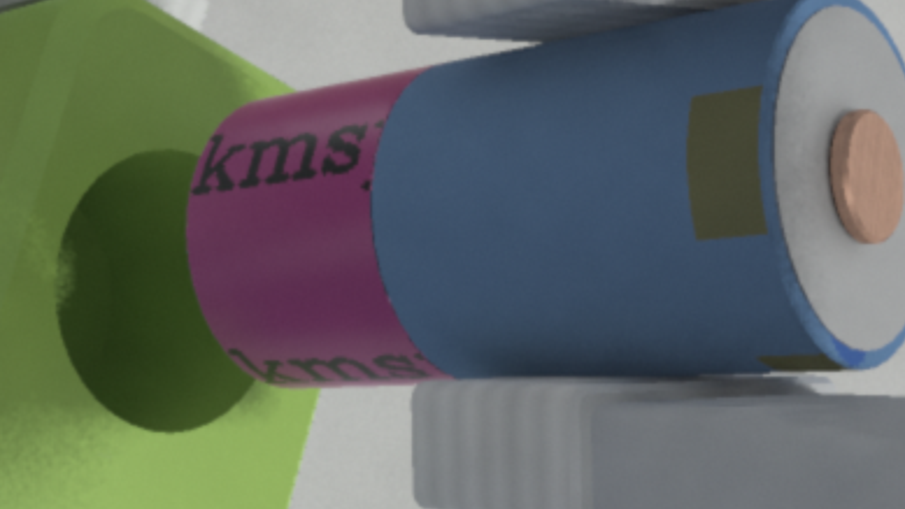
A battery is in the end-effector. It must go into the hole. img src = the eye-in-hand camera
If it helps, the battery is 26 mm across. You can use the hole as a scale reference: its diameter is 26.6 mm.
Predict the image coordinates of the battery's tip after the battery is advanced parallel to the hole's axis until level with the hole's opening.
[199, 249]
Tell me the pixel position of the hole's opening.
[171, 290]
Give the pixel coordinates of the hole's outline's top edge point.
[164, 149]
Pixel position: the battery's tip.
[283, 243]
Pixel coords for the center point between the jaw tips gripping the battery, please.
[534, 209]
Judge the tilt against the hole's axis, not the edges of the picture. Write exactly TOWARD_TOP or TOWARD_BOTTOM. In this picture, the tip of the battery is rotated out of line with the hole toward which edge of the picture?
TOWARD_BOTTOM
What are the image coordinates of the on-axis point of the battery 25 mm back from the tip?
[531, 215]
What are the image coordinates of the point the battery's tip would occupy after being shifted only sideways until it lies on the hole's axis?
[255, 287]
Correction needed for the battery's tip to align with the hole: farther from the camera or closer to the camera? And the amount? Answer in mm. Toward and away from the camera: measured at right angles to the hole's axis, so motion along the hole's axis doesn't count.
4 mm closer
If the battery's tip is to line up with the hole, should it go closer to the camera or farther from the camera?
closer
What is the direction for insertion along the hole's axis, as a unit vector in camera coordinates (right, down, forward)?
[-0.54, 0.02, 0.84]
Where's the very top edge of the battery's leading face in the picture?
[272, 98]
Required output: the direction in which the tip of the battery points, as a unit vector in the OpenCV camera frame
[-0.65, 0.06, 0.76]
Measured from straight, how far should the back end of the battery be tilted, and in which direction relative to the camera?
8°, toward the camera
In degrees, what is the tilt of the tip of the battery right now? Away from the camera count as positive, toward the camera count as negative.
-8°
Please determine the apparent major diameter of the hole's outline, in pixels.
284
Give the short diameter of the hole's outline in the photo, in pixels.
223
